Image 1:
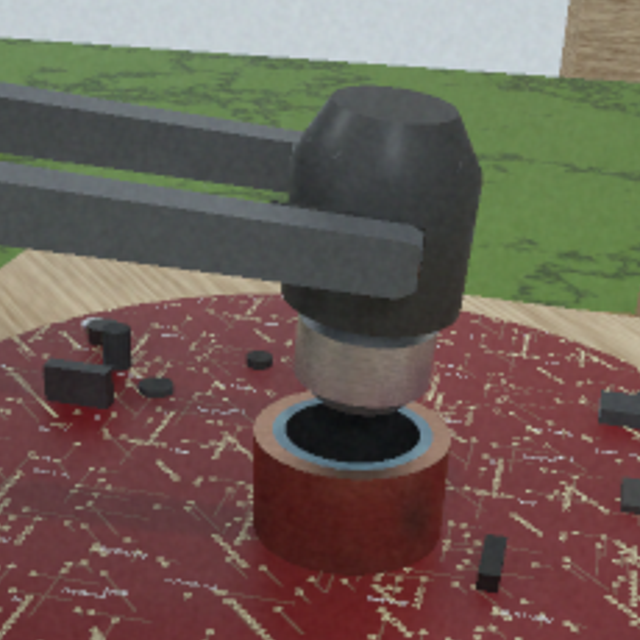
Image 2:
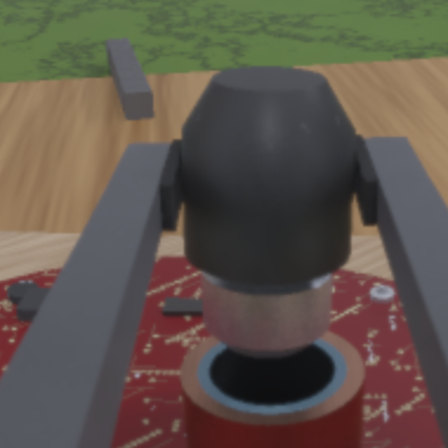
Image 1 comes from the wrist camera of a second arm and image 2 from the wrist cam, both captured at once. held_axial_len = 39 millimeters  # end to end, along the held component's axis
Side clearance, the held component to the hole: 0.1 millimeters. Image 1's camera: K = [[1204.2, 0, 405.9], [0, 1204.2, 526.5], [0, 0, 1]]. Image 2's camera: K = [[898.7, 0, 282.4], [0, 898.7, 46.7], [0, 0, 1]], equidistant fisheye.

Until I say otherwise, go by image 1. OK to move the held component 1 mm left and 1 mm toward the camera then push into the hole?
Not yet. Swing the held component's top 3.3° left and 2.5° away from the camera, pivoting on its tip. Then make that move, and slide it straight in.
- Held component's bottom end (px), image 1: (359, 391)
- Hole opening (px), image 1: (352, 430)
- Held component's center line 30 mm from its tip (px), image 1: (386, 176)
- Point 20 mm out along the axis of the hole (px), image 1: (360, 294)
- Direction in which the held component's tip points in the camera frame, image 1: [-0.13, 0.82, 0.56]
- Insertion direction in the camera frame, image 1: [-0.08, 0.85, 0.52]
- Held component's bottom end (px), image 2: (266, 335)
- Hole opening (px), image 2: (272, 369)
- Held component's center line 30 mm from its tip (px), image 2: (268, 141)
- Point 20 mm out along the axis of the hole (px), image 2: (268, 251)
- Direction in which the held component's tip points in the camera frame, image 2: [-0.01, 0.98, 0.18]
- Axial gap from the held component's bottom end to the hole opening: 6 mm
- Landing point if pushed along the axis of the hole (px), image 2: (267, 367)
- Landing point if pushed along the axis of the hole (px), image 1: (357, 429)
